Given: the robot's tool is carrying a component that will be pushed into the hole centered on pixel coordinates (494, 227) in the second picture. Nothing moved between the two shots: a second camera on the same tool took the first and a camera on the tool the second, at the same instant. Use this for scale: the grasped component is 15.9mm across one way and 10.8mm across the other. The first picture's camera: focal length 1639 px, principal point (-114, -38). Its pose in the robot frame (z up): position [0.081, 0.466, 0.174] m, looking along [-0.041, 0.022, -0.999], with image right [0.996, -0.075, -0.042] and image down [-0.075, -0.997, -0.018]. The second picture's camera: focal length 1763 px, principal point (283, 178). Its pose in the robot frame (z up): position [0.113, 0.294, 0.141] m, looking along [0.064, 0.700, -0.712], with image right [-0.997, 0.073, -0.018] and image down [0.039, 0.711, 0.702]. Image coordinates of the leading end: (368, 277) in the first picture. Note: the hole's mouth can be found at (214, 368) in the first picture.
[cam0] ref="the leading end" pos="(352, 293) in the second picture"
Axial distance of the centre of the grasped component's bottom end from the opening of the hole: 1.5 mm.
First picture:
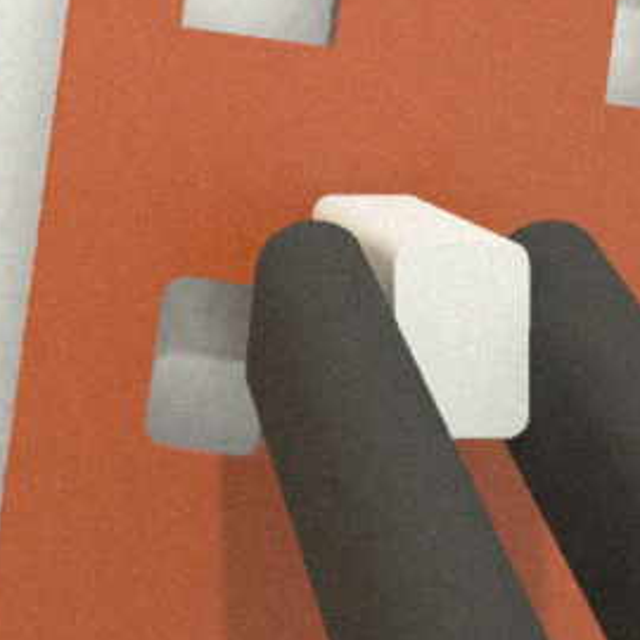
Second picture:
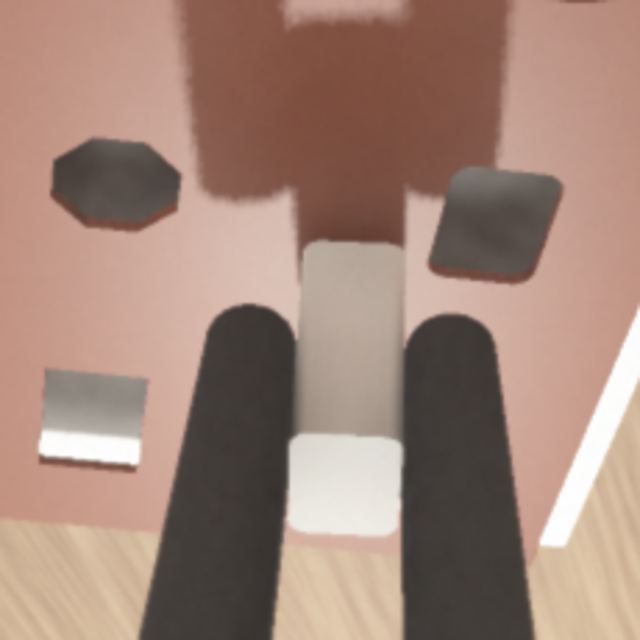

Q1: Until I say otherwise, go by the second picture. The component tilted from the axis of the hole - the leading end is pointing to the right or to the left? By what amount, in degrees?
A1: Right, 2°

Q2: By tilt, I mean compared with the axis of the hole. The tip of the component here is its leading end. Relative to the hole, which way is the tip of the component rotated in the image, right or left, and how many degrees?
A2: Right, 2 degrees

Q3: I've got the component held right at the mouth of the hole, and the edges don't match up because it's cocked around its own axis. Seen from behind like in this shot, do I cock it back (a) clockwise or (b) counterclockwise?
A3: a

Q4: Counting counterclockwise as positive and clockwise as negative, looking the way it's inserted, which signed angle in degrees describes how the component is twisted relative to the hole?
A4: 8°

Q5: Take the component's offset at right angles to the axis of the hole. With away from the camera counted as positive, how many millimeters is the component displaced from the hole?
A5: 8 mm

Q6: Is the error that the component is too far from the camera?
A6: Yes

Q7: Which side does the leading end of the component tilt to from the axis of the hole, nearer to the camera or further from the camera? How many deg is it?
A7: Further, 1°

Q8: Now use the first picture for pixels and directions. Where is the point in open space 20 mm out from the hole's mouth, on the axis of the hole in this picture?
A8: (251, 421)

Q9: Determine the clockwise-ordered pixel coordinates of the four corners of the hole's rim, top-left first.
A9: (165, 273), (286, 290), (263, 463), (142, 445)

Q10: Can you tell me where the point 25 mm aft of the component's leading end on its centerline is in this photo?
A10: (460, 338)

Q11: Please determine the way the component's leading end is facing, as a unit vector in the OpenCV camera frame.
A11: [0.00, 0.00, 1.00]

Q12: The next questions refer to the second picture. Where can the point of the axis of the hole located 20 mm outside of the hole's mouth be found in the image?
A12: (508, 377)

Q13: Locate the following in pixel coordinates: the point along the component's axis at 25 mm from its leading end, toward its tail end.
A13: (344, 482)

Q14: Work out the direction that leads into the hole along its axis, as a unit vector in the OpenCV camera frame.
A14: [0.02, -0.70, 0.71]

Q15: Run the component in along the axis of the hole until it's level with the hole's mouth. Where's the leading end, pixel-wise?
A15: (352, 283)

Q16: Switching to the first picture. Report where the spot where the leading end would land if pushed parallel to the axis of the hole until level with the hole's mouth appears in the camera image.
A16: (365, 275)

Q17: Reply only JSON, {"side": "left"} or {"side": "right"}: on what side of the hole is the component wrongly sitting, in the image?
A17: {"side": "right"}
